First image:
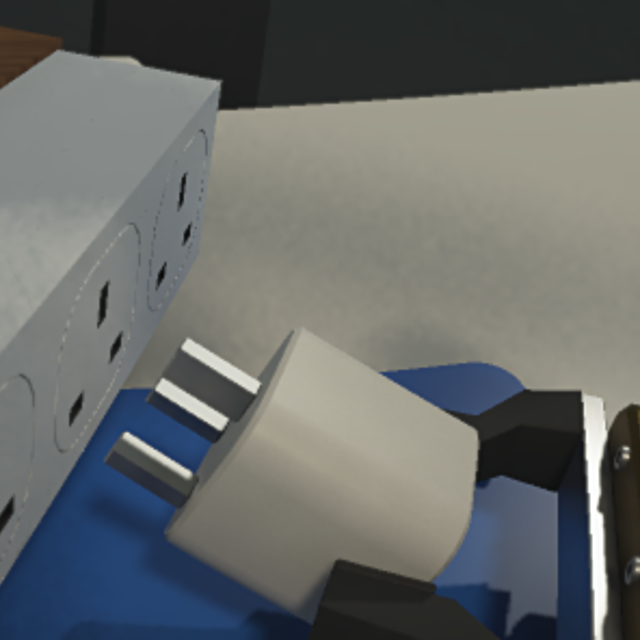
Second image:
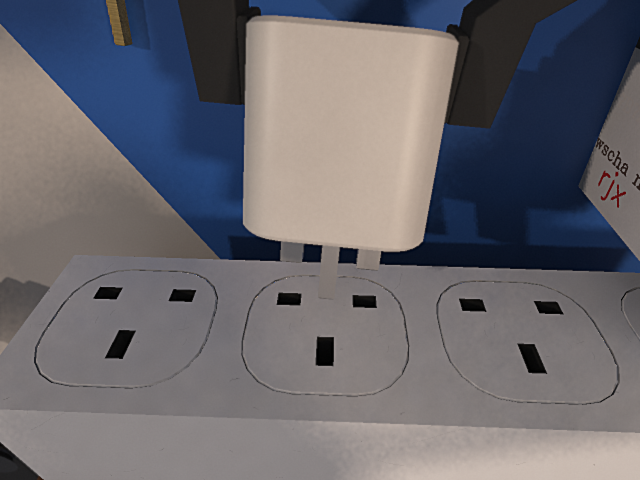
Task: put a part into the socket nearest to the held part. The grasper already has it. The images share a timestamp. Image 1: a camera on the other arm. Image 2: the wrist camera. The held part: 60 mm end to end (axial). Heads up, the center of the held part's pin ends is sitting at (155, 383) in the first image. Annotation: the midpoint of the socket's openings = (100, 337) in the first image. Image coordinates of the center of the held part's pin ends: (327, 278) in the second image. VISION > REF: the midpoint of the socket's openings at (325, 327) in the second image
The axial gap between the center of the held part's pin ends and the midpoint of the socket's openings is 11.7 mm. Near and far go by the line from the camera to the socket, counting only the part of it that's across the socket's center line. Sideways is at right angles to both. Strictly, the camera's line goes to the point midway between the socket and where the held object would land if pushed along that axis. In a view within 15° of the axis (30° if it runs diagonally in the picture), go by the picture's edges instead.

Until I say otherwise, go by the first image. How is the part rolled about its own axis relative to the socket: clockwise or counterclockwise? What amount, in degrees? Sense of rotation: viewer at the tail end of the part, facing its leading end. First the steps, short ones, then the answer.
Across its leading end, its midline runs from (130, 421) to (182, 341)
Matched to the socket, that would run from (131, 420) to (181, 342)
So it's rolled about 2° clockwise
Answer: clockwise, 2 deg
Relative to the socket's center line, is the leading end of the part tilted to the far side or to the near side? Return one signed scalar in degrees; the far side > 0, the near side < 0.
-9
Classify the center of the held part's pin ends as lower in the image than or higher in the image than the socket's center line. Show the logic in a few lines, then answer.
Leading end at (155, 383), socket at (100, 337)
Gap along the axis ≈ 11.7 mm
Pushed straight in, it lands at (97, 367)
Its miss has a component of 30.0 px toward the bottom of the picture
Scale that way ≈ 5.18 px/mm
Offset = 30.0 / 5.18 = 5.8 mm
Answer: lower
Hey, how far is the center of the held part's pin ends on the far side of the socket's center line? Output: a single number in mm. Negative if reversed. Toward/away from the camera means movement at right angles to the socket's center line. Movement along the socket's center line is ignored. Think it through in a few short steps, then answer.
The first image: leading end at (155, 383), socket at (100, 337)
The second image: leading end at (327, 278), socket at (325, 327)
Let g be the gap along the axis, d the offset away from the first image's camera, and s the offset downward in the first image
s ≈ 5.8 mm
In the first image it looks 12.3 mm out along the axis: 0.97 g + 0.25 d = 12.3
In the second image it looks 0.2 mm across the axis (right is positive): -0.79 d + 0.61 s = 0.2
Solving: g = 11.6 mm, d = 4.2 mm
Answer: 4.2
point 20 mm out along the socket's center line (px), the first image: (202, 363)
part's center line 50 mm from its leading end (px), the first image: (377, 515)
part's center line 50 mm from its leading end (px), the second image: (347, 82)
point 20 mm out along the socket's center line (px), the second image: (327, 276)
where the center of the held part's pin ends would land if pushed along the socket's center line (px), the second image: (327, 306)
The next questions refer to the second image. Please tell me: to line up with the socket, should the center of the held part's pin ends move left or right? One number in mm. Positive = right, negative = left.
-0.2
